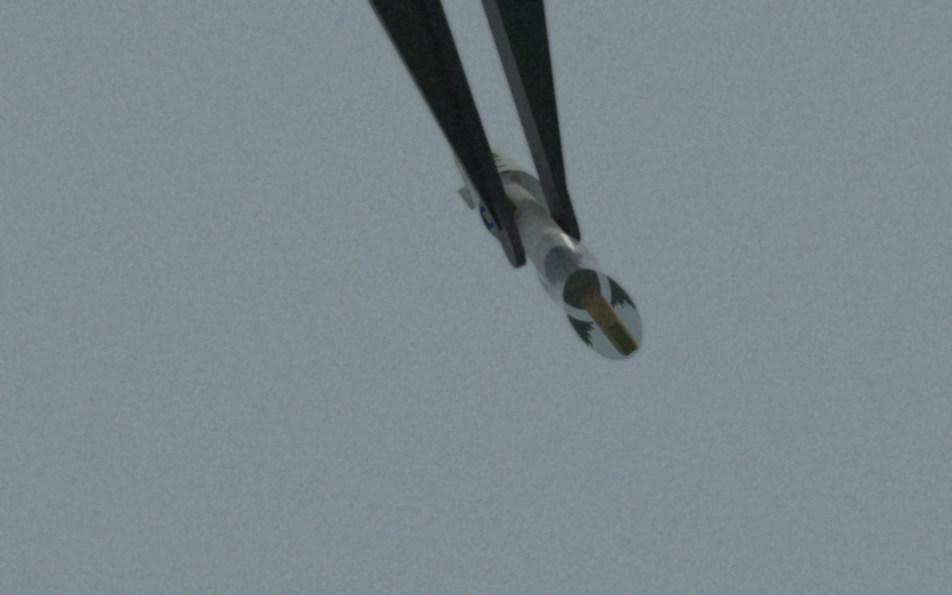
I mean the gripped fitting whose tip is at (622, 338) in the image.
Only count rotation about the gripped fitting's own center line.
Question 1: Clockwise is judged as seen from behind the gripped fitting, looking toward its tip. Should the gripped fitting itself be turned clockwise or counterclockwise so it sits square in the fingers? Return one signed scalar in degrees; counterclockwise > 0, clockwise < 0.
19
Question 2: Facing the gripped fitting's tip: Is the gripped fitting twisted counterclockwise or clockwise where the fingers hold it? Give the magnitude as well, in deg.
counterclockwise, 19 deg
